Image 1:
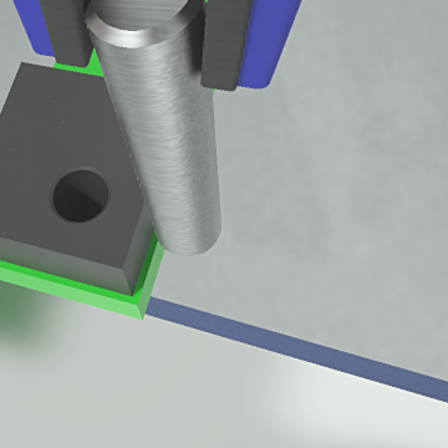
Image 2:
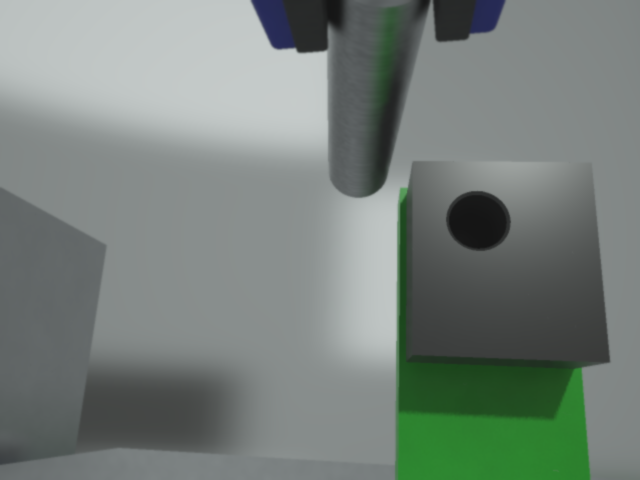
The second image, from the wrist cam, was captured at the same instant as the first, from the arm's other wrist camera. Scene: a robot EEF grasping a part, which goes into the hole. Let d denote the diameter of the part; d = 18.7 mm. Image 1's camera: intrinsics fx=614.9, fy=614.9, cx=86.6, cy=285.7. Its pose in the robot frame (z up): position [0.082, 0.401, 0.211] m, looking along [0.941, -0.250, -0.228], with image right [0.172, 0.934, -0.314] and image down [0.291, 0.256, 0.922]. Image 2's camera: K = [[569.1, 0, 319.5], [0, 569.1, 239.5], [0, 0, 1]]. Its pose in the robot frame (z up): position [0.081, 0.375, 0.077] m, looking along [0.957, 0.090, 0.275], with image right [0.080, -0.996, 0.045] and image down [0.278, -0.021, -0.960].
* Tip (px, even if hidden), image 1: x=188, y=228
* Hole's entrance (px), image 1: x=79, y=194
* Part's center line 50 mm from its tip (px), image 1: x=169, y=134
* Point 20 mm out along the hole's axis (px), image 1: x=67, y=165
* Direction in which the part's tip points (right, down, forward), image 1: [0.23, 0.31, 0.92]
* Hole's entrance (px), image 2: x=478, y=220
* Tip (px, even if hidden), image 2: x=358, y=171
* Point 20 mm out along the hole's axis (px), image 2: x=490, y=199
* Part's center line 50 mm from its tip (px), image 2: x=367, y=87
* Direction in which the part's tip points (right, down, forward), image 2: [0.02, 0.28, 0.96]
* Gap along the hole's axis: 17.4 mm
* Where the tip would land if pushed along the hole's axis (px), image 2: x=358, y=191
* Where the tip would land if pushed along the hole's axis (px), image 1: x=189, y=249

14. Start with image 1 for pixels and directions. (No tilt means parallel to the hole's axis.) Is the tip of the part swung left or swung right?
It's swung right.

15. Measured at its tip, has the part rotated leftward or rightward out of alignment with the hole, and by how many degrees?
Rightward, 3°

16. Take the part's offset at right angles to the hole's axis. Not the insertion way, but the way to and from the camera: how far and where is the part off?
28.7 mm too close to the camera

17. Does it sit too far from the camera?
No.

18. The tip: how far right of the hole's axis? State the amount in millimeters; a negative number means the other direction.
29.5

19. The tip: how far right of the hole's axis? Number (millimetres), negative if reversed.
29.5

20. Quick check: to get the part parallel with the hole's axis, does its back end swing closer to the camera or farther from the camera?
Closer

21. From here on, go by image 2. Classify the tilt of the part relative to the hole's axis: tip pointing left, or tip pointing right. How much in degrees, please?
Left, 3 degrees

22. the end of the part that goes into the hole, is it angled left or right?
left
